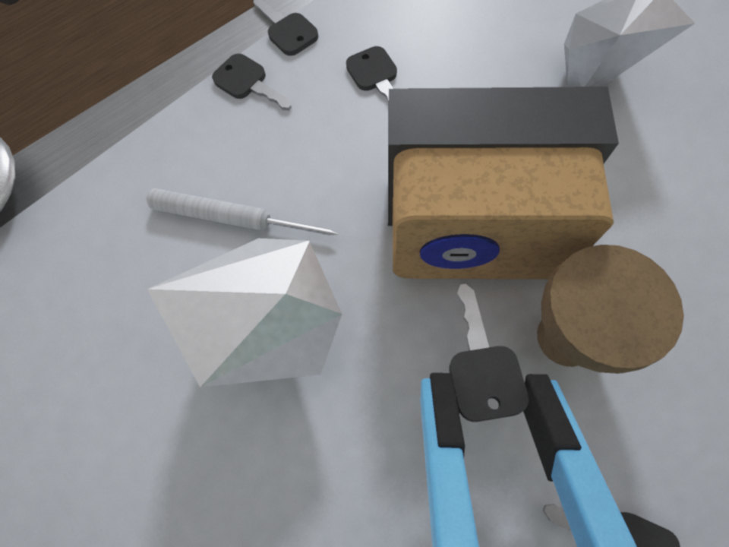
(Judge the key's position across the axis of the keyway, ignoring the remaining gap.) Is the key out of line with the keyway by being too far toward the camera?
Yes
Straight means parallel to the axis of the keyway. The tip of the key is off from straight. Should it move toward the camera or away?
toward
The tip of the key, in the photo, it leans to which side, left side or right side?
left
